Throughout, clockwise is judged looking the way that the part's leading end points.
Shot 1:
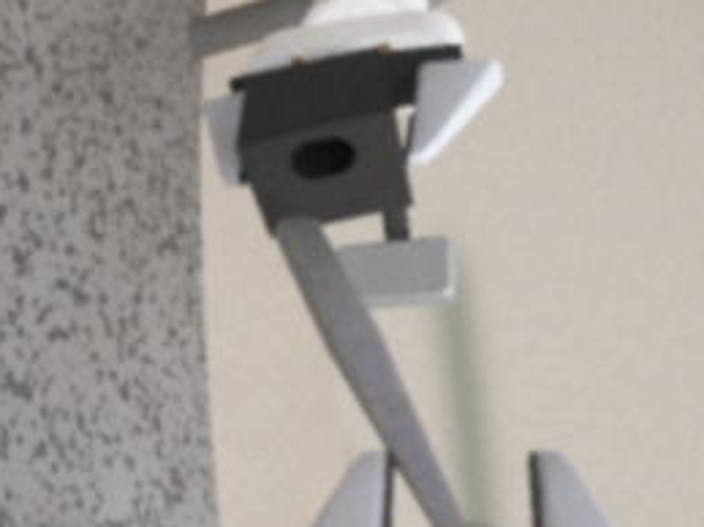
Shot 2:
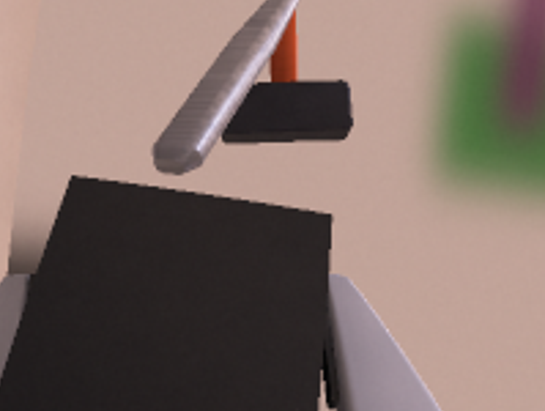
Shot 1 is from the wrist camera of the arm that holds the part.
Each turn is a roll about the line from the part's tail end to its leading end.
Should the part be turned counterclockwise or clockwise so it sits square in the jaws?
Counterclockwise

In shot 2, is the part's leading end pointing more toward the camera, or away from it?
Toward

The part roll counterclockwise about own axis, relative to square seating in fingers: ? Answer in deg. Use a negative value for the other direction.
-16

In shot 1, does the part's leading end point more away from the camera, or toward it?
Away
